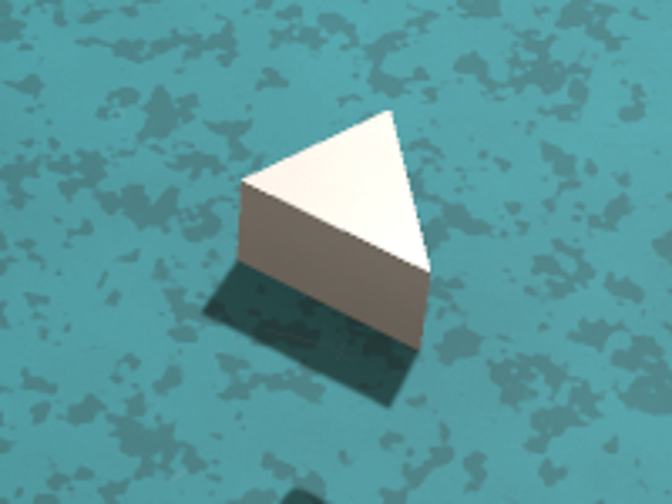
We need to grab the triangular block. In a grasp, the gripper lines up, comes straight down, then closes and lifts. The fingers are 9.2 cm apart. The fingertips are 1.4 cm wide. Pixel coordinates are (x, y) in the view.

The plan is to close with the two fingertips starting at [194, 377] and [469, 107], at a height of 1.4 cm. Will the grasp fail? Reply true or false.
false
